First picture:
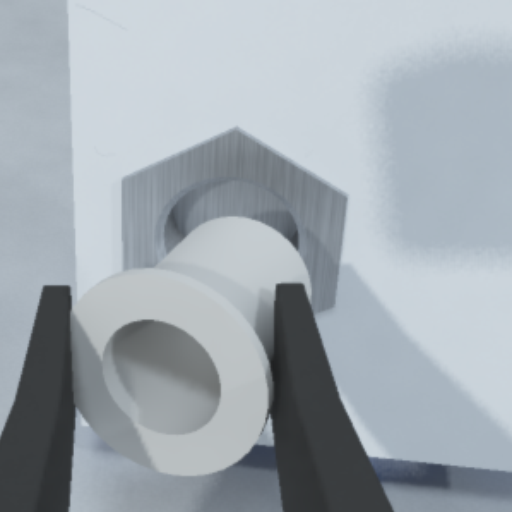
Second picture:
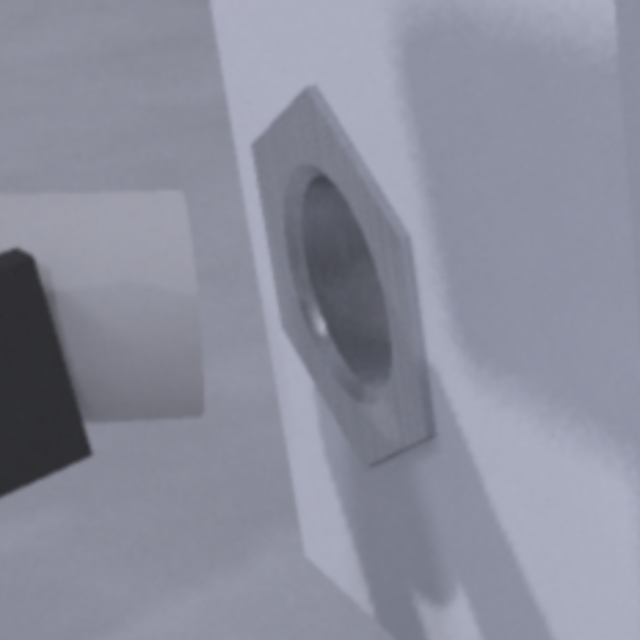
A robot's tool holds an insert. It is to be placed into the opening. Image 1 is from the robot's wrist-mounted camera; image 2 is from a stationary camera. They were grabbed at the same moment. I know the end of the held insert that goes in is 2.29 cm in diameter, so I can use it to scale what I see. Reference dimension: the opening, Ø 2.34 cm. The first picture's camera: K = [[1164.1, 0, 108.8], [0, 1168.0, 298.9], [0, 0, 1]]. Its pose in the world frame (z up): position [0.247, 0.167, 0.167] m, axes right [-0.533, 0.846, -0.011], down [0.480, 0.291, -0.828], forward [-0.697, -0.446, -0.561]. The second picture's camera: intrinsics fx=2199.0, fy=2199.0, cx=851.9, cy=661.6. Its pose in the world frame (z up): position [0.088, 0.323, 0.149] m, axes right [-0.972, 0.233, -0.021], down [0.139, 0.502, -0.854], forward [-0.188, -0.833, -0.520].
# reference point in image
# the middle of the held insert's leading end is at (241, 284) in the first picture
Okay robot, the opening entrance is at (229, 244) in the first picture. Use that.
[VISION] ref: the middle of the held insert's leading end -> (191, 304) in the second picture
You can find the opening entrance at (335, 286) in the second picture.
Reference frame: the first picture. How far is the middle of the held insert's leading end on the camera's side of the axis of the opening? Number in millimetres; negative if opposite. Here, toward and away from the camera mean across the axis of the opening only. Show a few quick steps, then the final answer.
The first picture: leading end at (241, 284), opening at (229, 244)
The second picture: leading end at (191, 304), opening at (335, 286)
Let g be the gap along the axis, d the offset away from the first picture's camera, and s the offset to the right in the first picture
s ≈ 2.9 mm
In the first picture it looks 5.9 mm out along the axis: 0.52 g + 0.85 d - 0.01 s = 5.9
In the second picture it looks 14.5 mm out along the axis: 0.94 g + 0.15 d - 0.3 s = 14.5
Solving: g = 16.9 mm, d = -3.4 mm
So: +3.4
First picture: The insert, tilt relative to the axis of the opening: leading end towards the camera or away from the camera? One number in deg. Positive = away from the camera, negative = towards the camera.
+5
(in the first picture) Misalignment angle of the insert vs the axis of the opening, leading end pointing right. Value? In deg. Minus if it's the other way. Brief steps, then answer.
Leading end at (241, 284)
30 mm back along its center line: (165, 372)
If it were straight, that would be at (223, 403)
The difference has a component of 62.1 px left
At about 7.29 px/mm, that's 62.1 / 7.29 = 8.5 mm
Its tail end leans asin(8.5 / 30) = 16° that way, so its leading end points right
So: +16
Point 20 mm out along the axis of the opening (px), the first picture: (218, 310)
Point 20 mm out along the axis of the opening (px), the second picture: (156, 331)
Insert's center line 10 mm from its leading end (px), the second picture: (88, 309)
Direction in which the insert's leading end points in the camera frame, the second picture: [0.94, -0.09, 0.33]
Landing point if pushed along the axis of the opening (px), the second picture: (344, 266)
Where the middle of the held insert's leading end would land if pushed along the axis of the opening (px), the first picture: (249, 230)
